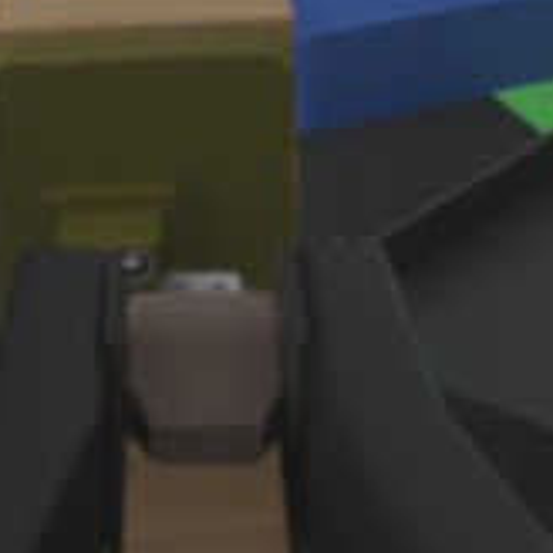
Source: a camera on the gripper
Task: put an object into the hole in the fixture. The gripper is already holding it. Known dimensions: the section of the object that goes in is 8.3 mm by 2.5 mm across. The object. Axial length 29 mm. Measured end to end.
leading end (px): (200, 282)
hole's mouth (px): (108, 267)
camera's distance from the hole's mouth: 20.1 cm
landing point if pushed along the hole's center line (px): (197, 213)
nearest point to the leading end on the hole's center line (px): (103, 341)
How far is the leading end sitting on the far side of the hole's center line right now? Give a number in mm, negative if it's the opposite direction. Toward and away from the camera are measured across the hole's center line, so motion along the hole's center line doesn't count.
-7
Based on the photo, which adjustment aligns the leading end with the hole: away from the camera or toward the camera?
away
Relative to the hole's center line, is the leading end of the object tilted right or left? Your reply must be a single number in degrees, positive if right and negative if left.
0
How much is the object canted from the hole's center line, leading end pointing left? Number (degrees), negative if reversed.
0
